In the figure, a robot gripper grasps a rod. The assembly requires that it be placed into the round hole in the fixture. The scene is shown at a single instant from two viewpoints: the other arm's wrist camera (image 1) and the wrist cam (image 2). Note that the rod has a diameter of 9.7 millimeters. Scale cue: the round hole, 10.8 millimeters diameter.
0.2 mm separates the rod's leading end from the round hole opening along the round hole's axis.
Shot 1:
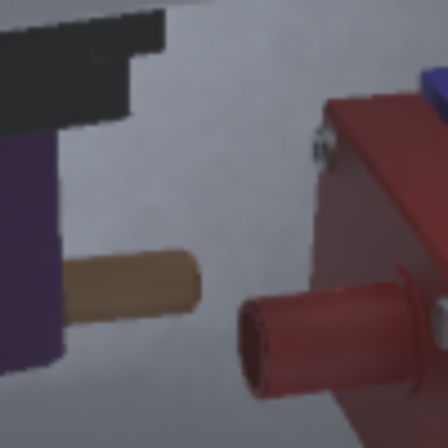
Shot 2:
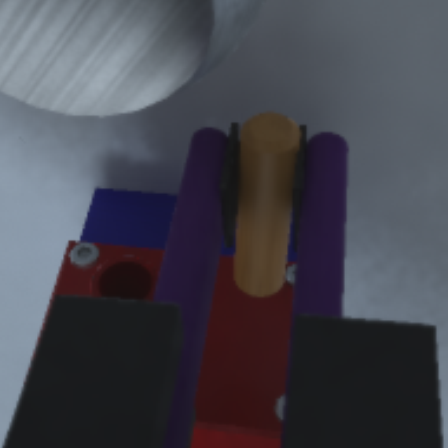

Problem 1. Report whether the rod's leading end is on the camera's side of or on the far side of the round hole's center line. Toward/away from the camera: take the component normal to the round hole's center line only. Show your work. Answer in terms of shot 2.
Shot 2: tip at [258, 280], round hole at [125, 283]
Shot 1: tip at [195, 280], round hole at [251, 349]
Let g be the gap along the axis, d the offset away from shot 2's camera, and s the offset to the right in shot 2
s ≈ 26.1 mm
In shot 2 it looks -3.4 mm out along the axis: 0.6 g + 0.79 d - 0.1 s = -3.4
In shot 1 it looks 6.8 mm out along the axis: 0.96 g + 0.11 d + 0.26 s = 6.8
Solving: g = 0.1 mm, d = -1.1 mm
Final answer: camera's side

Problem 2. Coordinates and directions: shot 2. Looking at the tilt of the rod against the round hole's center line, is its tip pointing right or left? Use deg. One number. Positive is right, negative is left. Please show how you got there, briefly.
Tip at [258, 280]
30 mm back along its center line: [267, 173]
If it were straight, that would be at [262, 173]
The difference has a component of 4.9 px right
At about 5.88 px/mm, that's 4.9 / 5.88 = 0.8 mm
Its tail end leans asin(0.8 / 30) = 2° that way, so its tip points left
Final answer: -2
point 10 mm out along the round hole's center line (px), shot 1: [180, 358]
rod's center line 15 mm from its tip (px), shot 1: [94, 289]
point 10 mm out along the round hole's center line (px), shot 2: [120, 250]
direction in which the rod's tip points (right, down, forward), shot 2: [0.03, 0.72, 0.69]
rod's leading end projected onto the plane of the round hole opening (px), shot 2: [258, 281]
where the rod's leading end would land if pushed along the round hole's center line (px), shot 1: [197, 279]
